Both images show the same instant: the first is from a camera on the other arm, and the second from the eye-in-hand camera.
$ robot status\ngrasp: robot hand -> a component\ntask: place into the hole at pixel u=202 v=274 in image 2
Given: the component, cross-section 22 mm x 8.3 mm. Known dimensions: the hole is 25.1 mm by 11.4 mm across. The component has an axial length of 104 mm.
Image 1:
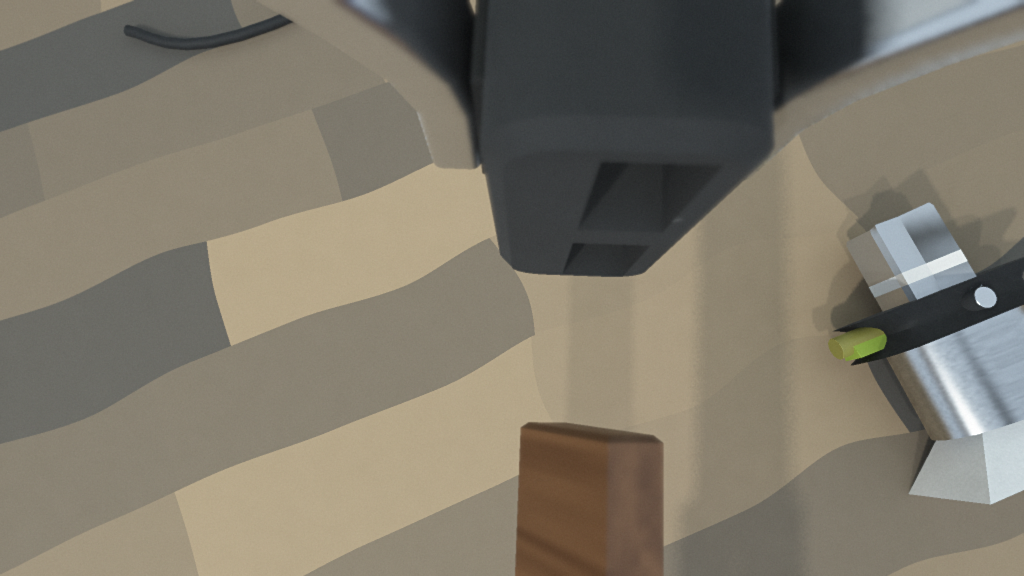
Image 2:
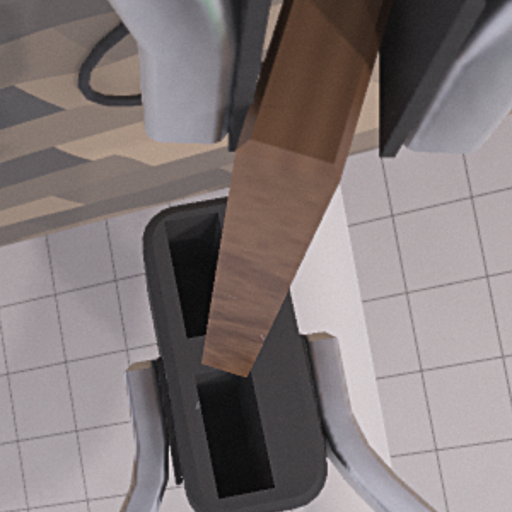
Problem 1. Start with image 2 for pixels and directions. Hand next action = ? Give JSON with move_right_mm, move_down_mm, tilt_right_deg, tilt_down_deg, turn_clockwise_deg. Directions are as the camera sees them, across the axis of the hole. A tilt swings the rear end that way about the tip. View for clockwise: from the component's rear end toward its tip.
{"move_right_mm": -6.2, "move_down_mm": -13.6, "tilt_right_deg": 0, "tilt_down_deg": 0, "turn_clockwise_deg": -28}
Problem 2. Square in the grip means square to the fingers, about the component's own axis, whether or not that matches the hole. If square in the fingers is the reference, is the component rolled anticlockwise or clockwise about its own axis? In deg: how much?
15° clockwise
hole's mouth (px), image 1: (600, 261)
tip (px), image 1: (585, 428)
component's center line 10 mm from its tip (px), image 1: (583, 504)
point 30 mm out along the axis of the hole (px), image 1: (597, 446)
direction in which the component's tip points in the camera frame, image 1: [0.04, -0.99, 0.16]
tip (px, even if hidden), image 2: (241, 312)
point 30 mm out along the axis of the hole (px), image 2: (207, 232)
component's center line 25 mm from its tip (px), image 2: (252, 278)
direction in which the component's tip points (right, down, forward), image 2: [-0.02, 0.19, 0.98]
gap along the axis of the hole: 26 mm
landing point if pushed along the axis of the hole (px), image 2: (233, 339)
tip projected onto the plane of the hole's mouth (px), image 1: (589, 240)
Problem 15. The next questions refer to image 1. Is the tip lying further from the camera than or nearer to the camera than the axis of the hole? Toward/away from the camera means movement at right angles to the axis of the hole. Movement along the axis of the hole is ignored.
nearer
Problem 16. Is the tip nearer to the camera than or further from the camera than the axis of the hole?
nearer
